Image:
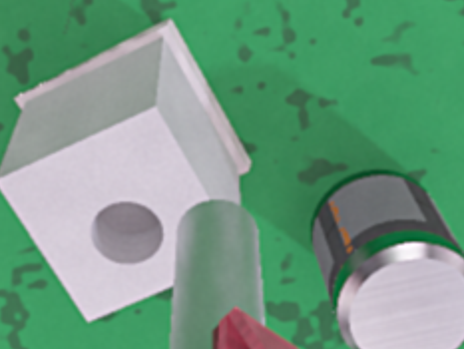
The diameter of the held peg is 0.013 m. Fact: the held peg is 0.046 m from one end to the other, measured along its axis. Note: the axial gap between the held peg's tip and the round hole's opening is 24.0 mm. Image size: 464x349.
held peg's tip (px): x=216, y=234
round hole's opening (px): x=127, y=233
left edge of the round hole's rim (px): x=90, y=230
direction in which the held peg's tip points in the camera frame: [0.02, -0.35, 0.94]
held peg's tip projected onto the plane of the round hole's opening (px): x=216, y=160
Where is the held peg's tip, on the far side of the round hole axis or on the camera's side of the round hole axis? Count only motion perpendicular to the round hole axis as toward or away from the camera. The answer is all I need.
camera's side
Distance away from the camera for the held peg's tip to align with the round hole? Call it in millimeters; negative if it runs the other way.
16.8
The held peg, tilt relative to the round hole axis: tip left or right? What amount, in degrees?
0°
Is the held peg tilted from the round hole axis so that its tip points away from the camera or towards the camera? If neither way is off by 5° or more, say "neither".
neither
